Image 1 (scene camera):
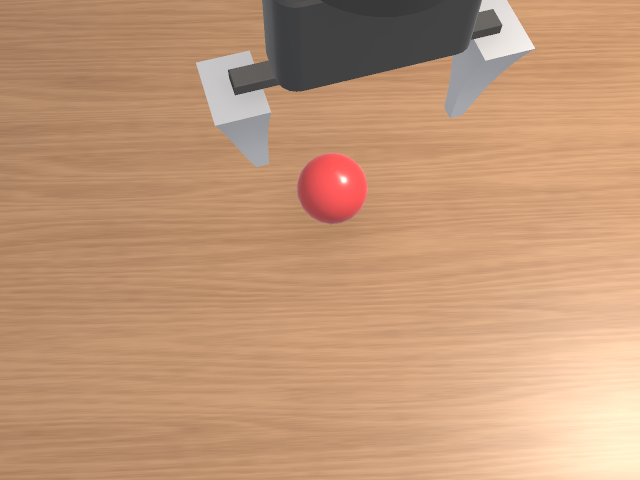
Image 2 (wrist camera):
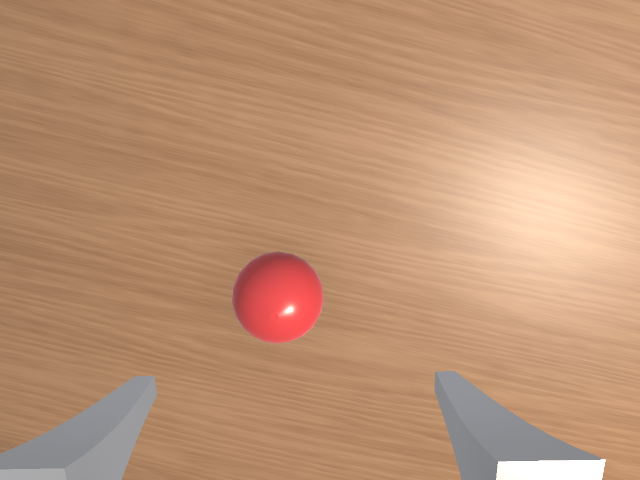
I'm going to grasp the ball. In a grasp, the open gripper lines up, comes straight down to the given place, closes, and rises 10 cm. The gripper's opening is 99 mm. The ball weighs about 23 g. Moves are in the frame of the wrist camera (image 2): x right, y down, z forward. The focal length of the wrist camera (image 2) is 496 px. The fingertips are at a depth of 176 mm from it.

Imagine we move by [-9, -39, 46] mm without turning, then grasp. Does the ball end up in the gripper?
No.

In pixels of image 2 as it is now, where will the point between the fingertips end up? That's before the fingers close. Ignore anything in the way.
[279, 264]

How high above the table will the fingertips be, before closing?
24 mm

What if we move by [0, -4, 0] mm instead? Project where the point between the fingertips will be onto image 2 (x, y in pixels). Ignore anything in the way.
[295, 370]

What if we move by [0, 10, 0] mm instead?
[295, 409]

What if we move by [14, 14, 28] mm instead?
[332, 395]

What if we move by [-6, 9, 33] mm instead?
[285, 381]

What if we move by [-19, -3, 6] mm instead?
[243, 368]

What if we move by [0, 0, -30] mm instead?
[290, 412]

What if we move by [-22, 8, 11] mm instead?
[238, 394]
